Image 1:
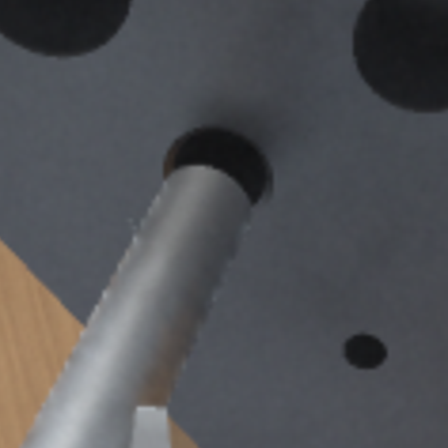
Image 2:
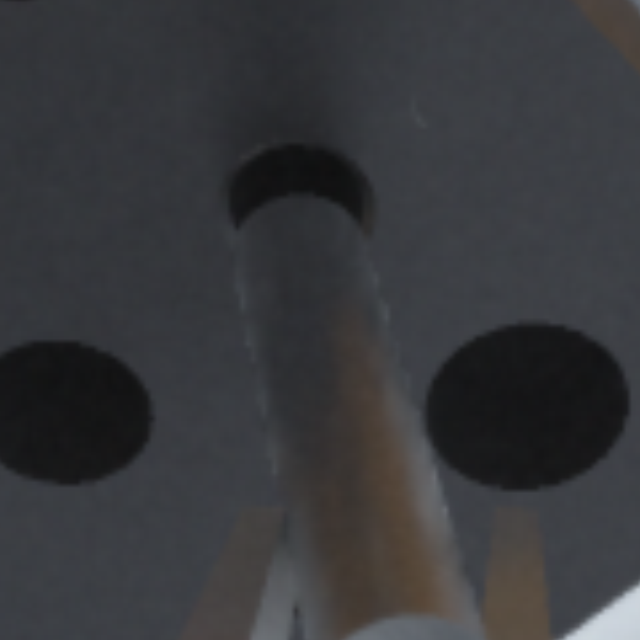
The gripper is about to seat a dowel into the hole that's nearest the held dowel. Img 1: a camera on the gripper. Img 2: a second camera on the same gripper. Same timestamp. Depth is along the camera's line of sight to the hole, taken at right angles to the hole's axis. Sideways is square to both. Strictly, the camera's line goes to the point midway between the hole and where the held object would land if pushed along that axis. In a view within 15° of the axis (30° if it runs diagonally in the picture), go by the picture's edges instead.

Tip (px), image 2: (300, 256)

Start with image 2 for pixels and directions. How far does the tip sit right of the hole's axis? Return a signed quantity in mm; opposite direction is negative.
0.0

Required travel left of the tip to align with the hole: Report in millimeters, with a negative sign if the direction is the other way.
0.0
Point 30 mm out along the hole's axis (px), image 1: (158, 323)

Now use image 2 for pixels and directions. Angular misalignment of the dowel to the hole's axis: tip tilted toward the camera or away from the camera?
Away

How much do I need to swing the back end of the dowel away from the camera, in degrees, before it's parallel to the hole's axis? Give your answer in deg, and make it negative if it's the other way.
+5
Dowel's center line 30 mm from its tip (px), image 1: (119, 378)
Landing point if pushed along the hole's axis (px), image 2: (297, 212)
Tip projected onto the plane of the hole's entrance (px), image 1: (218, 176)
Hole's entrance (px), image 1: (218, 177)
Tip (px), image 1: (205, 206)
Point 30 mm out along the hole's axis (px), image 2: (312, 422)
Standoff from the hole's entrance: 6.9 mm
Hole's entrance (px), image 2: (297, 210)

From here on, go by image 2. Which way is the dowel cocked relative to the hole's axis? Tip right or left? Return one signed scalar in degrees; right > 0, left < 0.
-4
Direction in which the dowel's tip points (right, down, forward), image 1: [0.25, -0.71, 0.66]
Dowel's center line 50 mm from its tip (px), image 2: (388, 613)

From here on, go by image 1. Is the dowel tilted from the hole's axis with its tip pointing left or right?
Right

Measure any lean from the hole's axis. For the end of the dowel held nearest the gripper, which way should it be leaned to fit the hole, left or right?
right
